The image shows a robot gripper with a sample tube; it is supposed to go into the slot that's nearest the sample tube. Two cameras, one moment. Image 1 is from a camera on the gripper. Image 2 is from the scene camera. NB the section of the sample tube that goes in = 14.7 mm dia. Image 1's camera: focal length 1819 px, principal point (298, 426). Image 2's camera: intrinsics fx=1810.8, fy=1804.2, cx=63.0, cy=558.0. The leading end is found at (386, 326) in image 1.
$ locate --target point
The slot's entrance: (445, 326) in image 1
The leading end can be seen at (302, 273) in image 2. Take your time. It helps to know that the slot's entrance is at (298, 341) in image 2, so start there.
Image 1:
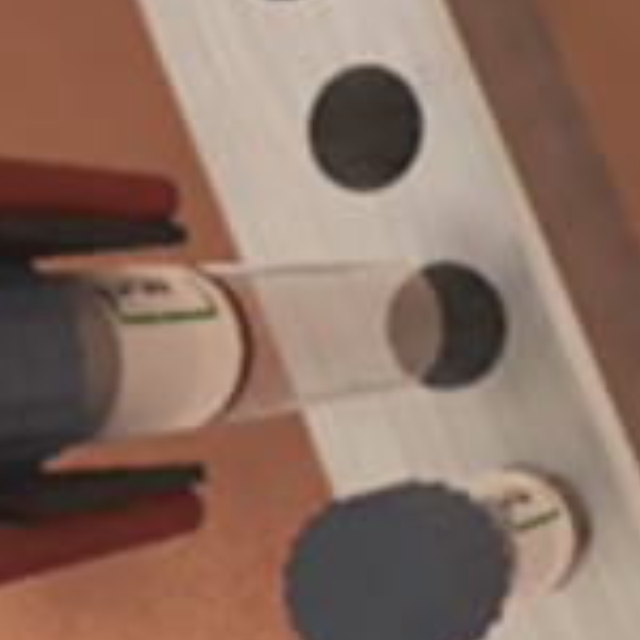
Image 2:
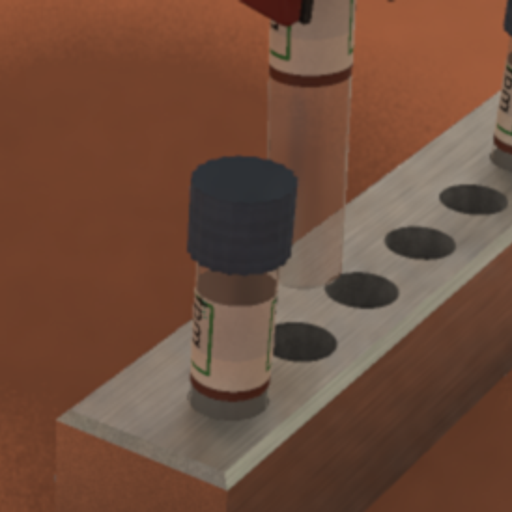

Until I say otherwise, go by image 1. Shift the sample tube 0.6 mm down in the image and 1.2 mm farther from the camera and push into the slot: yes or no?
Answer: No. That move goes the wrong way. Swing the sample tube's back end 3.8° closer to the camera, pivoting on its leading end. Shift the sample tube 0.6 mm down in the image and 1.2 mm closer to the camera. Then push it straight in.
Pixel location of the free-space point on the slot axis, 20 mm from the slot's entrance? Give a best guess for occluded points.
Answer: (375, 332)
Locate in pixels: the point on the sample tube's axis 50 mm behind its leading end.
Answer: (115, 354)
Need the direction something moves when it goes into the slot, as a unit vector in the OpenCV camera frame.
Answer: [0.45, -0.08, 0.89]
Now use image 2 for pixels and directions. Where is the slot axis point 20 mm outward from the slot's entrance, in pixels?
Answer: (307, 250)
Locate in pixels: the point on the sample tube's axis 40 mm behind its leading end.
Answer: (310, 69)
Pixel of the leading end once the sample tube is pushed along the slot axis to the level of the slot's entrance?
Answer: (296, 338)
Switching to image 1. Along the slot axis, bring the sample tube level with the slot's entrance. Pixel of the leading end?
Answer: (435, 322)
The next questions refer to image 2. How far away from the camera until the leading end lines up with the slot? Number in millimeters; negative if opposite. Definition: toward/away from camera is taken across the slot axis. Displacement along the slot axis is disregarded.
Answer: -1.3
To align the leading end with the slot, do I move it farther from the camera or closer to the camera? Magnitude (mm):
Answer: Closer, 1.3 mm
